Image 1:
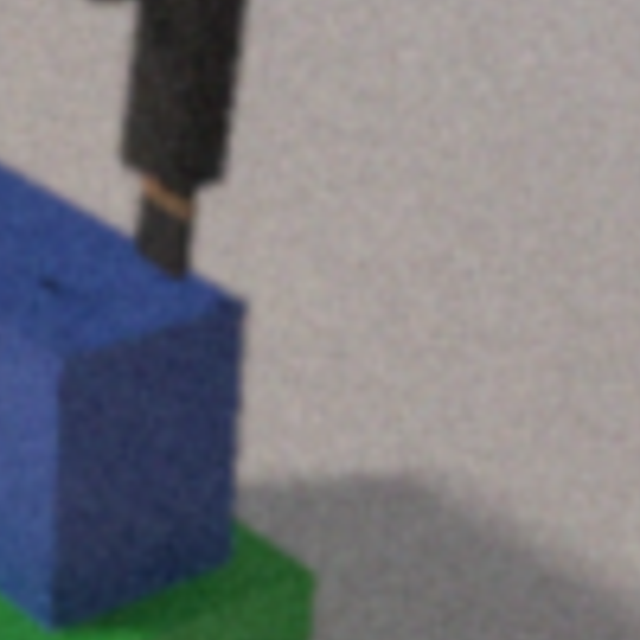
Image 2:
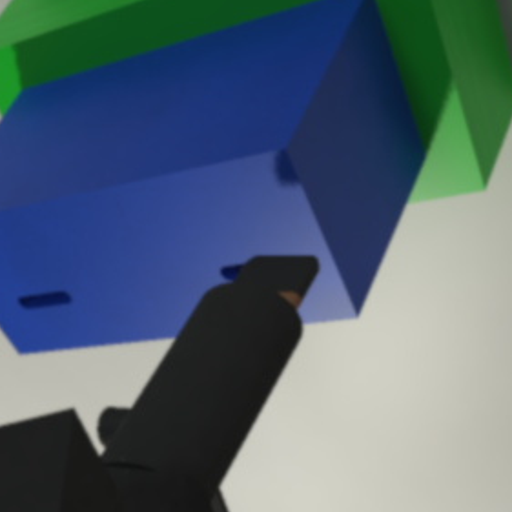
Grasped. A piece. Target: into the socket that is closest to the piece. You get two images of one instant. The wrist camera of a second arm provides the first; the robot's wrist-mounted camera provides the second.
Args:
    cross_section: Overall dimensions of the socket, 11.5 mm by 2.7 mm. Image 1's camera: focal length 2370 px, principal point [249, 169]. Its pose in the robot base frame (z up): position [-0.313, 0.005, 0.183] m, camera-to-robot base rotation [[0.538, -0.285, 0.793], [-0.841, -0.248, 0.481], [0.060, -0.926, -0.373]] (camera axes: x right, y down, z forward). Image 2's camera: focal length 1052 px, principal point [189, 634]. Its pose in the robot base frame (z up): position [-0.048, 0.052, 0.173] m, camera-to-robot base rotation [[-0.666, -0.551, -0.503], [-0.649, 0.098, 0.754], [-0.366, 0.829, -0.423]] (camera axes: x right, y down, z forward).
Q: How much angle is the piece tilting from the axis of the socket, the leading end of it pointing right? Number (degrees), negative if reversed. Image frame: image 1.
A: -3.8
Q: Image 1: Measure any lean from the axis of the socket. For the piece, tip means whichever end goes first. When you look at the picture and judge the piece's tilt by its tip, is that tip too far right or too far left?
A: The tip is too far left.
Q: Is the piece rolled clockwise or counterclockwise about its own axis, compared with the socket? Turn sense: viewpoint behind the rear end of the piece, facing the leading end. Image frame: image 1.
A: Clockwise
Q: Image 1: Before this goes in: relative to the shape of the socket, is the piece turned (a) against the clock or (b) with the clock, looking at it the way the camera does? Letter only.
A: b
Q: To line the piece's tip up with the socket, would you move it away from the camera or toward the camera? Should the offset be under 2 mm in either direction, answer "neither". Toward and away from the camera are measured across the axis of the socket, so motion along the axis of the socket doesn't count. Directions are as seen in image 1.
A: Away
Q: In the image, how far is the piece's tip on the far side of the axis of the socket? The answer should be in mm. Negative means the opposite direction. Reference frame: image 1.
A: -4.5
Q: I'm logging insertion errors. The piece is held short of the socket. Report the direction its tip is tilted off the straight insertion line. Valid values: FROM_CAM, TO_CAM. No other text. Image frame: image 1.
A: TO_CAM
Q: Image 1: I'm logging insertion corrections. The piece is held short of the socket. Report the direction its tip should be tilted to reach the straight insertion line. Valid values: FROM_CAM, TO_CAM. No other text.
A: FROM_CAM
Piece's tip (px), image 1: [160, 266]
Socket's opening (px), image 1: [71, 296]
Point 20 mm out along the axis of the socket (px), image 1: [77, 142]
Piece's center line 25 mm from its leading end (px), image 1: [184, 63]
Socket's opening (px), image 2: [254, 269]
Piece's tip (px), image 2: [284, 261]
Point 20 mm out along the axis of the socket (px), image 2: [204, 369]
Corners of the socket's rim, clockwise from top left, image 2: [217, 267], [284, 257], [291, 272], [225, 281]
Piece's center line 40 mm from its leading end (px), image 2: [159, 472]
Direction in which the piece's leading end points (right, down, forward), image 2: [0.40, -0.78, 0.48]
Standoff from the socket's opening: 6.5 mm
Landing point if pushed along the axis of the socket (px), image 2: [300, 229]
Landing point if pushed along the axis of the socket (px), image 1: [157, 315]
